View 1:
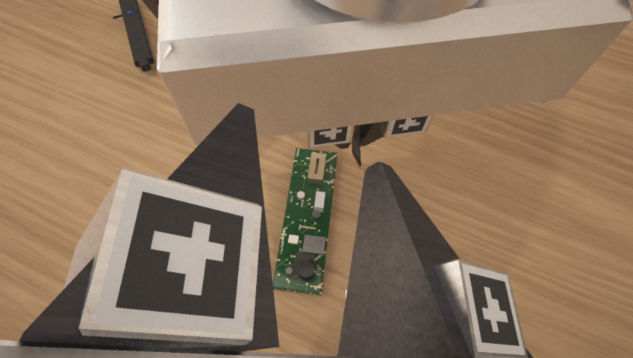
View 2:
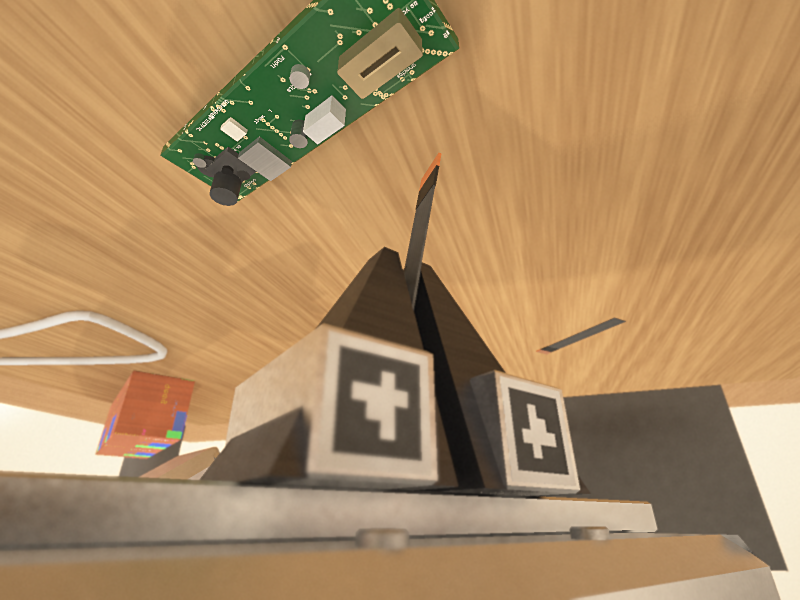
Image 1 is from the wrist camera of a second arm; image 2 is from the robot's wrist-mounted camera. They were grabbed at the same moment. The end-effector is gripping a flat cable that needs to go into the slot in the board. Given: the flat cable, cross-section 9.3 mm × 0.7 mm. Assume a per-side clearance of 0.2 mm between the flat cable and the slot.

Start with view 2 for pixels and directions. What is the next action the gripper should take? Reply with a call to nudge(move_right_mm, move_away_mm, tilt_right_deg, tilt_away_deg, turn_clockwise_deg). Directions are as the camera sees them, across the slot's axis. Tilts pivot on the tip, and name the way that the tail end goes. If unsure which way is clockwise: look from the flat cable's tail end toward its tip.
nudge(-11.3, -17.9, 10, 2, 31)

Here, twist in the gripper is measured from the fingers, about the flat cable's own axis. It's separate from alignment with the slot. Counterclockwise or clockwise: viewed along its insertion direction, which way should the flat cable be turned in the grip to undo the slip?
It should be turned clockwise in the grip.

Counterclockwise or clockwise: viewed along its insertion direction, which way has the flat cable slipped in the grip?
It has slipped counterclockwise in the grip.
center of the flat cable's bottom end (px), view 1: (356, 162)
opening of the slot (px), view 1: (317, 165)
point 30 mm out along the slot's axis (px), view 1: (318, 135)
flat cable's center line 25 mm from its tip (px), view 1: (355, 140)
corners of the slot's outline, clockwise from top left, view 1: (317, 158), (319, 158), (317, 173), (314, 173)
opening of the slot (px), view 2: (379, 63)
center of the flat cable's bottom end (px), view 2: (431, 166)
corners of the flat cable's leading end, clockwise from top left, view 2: (438, 152), (441, 153), (424, 180), (421, 179)
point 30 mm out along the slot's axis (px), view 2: (374, 170)
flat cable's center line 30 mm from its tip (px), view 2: (411, 272)
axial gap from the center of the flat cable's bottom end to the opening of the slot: 11 mm
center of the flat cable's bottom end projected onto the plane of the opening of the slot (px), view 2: (429, 133)
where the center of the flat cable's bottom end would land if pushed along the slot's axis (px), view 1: (354, 172)
